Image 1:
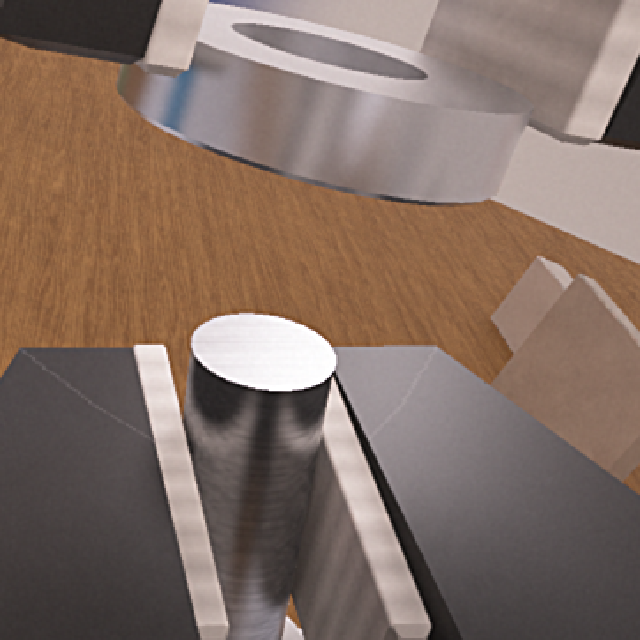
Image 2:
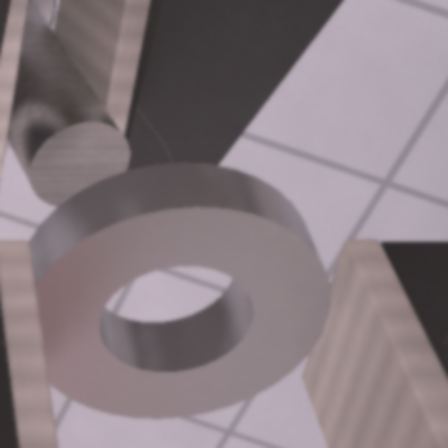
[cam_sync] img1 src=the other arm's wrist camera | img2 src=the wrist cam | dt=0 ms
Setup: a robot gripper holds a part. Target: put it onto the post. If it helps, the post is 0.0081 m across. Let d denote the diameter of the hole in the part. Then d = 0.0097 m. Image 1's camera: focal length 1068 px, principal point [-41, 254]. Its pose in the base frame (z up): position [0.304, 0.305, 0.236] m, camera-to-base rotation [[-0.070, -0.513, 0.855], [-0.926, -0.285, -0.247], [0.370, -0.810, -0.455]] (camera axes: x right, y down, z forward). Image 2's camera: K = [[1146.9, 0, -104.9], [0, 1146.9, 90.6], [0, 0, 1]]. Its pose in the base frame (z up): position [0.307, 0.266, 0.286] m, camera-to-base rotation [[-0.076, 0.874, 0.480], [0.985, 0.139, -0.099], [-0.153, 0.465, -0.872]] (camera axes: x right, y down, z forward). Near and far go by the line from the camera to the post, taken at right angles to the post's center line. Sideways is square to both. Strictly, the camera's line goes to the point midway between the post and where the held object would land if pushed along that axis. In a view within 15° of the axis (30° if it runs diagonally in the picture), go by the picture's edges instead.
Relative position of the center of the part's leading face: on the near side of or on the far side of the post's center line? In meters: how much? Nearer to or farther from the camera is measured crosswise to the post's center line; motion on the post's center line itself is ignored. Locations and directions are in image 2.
0.001 m to the near side
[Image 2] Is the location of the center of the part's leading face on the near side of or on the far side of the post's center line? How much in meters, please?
0.001 m to the near side
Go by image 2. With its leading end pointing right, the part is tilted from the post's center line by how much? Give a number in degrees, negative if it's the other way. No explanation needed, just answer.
12
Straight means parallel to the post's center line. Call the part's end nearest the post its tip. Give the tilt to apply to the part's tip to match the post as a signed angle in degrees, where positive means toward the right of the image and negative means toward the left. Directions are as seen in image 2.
-12°
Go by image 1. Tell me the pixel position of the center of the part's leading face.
[298, 134]
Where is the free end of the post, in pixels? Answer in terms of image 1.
[262, 349]
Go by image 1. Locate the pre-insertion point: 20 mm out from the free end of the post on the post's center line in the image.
[315, 7]
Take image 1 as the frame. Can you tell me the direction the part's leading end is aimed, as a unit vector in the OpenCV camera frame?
[-0.20, 0.90, 0.38]
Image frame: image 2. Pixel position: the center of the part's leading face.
[162, 271]
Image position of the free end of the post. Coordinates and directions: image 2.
[79, 166]
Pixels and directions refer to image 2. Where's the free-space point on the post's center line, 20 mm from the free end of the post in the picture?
[191, 353]
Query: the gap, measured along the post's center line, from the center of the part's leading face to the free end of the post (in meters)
0.014
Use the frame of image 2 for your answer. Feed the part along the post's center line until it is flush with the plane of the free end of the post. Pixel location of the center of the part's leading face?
[88, 150]
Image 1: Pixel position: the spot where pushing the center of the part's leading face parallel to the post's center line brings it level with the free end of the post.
[262, 363]
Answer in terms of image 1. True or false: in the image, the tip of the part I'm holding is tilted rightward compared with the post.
False
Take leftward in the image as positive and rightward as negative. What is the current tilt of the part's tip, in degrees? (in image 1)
10°
